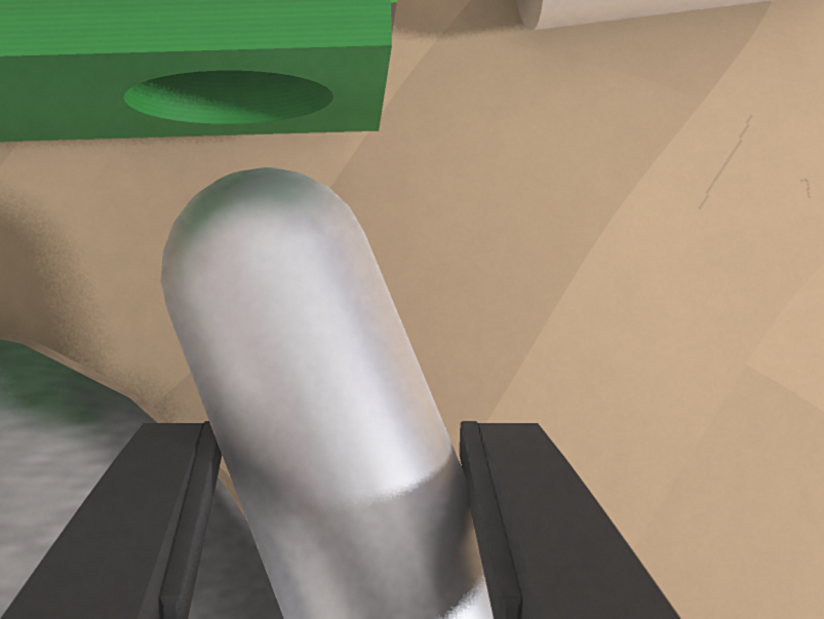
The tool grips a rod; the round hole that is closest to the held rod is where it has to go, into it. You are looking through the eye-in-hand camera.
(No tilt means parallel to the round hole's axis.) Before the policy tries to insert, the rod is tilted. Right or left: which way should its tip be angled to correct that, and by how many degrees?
Right, 20 degrees
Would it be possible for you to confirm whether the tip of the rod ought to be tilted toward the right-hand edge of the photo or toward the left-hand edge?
It ought to be tilted toward the right-hand edge.
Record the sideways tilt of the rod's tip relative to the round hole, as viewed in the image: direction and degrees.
Left, 20°
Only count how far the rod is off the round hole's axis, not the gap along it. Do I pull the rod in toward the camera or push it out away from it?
Push it out away from the camera, 2 mm.
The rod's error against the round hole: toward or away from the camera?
Toward
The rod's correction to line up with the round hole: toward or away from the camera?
Away
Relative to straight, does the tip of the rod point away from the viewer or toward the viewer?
away
